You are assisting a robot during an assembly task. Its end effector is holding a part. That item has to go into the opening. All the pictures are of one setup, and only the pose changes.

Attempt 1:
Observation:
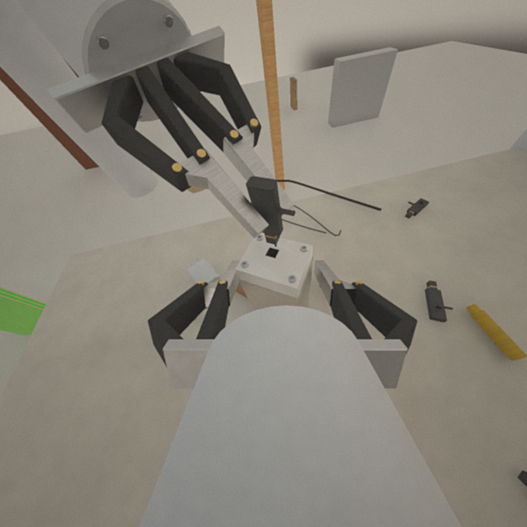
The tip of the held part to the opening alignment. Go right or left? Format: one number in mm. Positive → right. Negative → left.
-2.5

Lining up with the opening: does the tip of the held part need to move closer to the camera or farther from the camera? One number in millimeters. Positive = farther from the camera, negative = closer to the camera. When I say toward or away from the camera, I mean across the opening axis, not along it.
-2.3

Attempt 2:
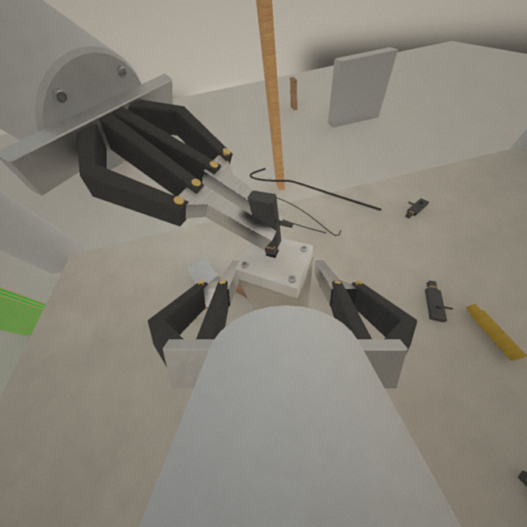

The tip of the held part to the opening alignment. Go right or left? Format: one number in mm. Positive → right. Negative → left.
0.0

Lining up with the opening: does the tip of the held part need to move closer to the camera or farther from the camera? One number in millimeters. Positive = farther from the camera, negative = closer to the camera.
0.0

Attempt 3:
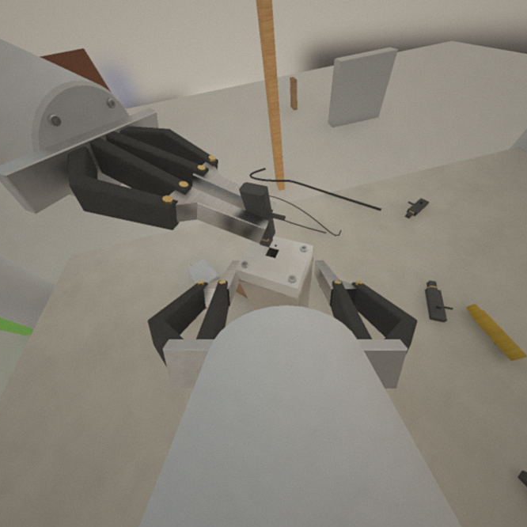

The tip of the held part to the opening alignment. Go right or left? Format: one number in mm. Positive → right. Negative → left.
2.7

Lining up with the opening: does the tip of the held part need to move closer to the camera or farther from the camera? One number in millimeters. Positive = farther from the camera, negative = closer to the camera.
-5.9

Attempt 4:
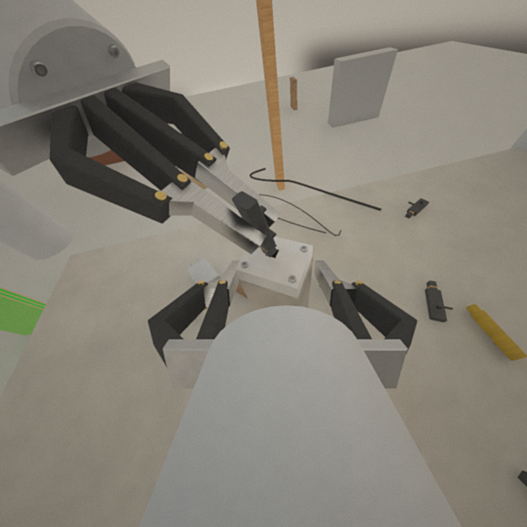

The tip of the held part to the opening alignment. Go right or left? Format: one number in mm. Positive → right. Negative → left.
1.6

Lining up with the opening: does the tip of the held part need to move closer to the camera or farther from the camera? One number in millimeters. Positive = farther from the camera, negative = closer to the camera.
3.5

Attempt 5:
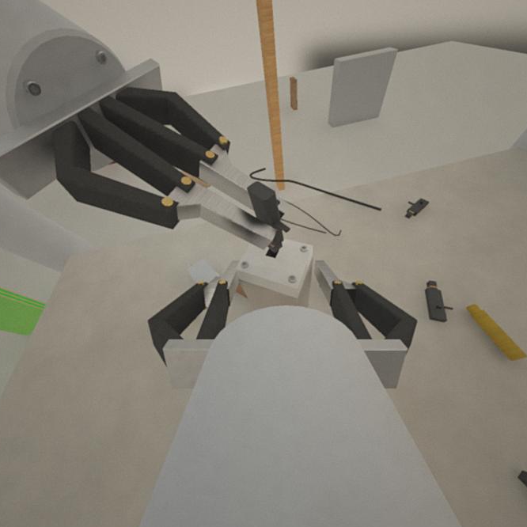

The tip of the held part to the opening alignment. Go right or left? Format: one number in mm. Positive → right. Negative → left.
-2.8

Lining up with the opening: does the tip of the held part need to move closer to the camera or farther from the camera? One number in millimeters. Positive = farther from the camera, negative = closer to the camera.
3.5

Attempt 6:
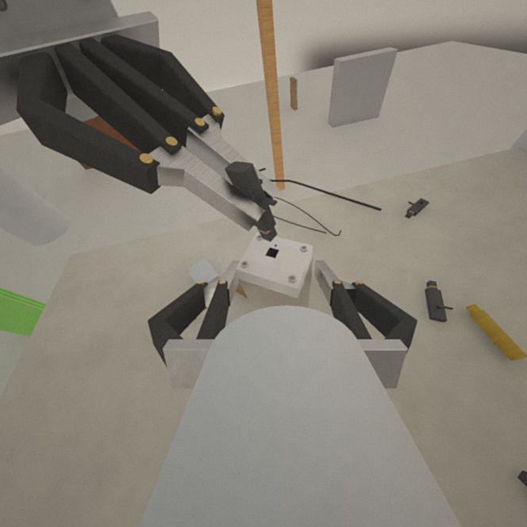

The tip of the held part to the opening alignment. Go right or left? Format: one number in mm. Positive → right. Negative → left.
-0.4

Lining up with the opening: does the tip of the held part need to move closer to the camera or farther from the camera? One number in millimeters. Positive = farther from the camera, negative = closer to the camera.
2.5

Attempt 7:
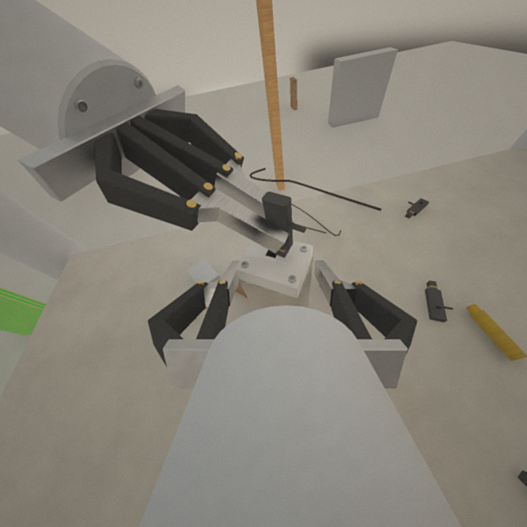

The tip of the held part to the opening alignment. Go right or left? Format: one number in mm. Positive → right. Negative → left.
-7.6

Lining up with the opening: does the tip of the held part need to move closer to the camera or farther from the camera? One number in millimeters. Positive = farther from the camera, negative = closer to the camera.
3.5

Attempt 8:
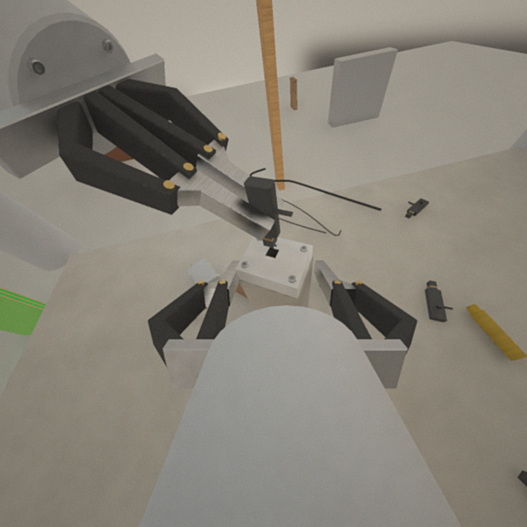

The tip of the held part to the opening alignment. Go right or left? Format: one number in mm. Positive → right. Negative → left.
0.0

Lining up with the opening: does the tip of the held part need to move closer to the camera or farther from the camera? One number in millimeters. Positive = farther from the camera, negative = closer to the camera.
0.0
